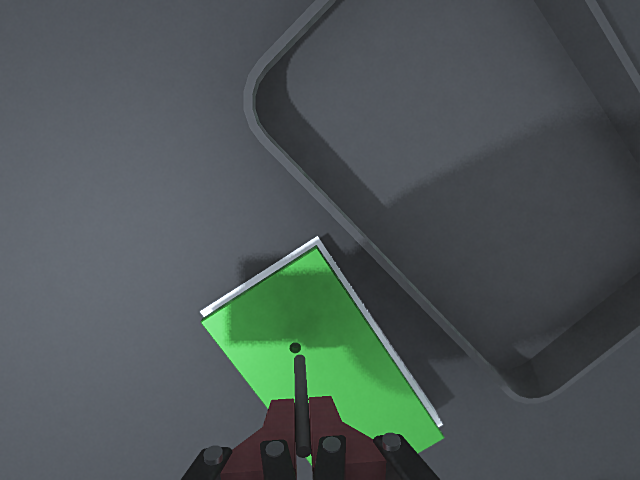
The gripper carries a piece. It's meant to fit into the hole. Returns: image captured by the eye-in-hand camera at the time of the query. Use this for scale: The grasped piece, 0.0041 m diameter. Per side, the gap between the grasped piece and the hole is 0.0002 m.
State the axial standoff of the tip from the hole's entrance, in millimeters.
7.6
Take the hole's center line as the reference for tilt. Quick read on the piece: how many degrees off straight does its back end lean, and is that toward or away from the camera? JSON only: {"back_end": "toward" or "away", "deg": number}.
{"back_end": "away", "deg": 8}
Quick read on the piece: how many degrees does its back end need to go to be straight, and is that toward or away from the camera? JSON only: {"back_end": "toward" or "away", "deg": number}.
{"back_end": "toward", "deg": 8}
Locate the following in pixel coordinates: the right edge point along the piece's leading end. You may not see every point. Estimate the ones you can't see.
[305, 359]
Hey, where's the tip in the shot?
[299, 359]
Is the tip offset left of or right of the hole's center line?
Right
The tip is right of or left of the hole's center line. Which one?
Right
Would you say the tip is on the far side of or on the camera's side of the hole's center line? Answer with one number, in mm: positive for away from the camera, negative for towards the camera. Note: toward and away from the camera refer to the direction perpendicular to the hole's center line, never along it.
0.5
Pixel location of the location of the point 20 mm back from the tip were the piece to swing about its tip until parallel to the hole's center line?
[299, 391]
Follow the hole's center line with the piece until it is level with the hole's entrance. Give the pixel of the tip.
[299, 349]
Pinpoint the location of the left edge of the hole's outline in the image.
[289, 347]
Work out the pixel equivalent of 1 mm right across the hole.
2.7
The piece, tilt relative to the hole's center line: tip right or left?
Left
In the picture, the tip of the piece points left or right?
left
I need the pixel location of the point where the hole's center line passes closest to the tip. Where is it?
[294, 357]
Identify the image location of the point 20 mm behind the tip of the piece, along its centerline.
[301, 398]
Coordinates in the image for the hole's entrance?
[295, 347]
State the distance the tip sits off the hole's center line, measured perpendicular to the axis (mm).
1.8
